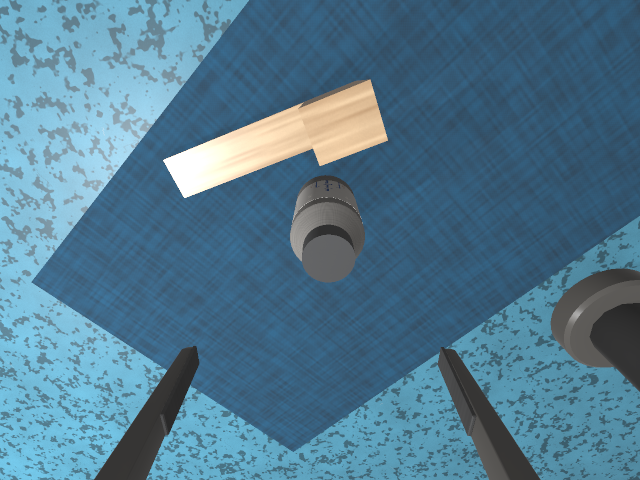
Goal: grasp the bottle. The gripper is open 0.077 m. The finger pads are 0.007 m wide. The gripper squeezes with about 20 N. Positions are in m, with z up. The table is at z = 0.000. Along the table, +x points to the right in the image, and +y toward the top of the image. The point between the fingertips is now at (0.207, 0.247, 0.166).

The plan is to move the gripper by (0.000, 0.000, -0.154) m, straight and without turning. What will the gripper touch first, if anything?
Nothing

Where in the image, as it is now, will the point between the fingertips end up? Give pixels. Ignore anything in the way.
(319, 203)

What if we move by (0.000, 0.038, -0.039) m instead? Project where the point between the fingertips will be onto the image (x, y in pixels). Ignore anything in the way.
(318, 202)
